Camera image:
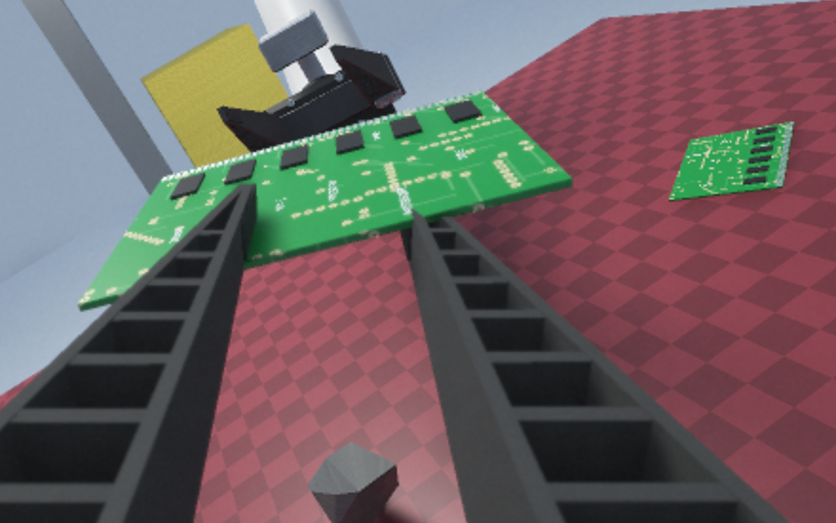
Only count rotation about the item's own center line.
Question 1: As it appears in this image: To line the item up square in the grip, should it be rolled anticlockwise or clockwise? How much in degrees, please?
clockwise, 15.2°
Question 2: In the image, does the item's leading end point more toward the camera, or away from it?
away
